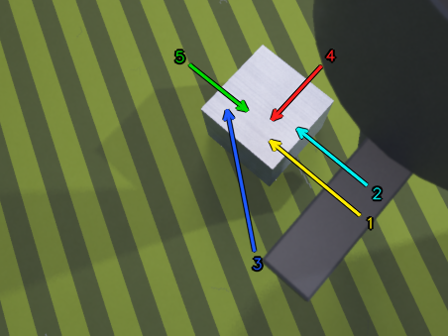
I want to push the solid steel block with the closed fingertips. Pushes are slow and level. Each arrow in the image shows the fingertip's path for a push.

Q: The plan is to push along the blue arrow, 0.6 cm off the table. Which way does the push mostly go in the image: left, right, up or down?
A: up

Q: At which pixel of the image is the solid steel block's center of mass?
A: (266, 119)

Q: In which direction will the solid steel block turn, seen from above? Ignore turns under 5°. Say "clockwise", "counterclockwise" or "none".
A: clockwise
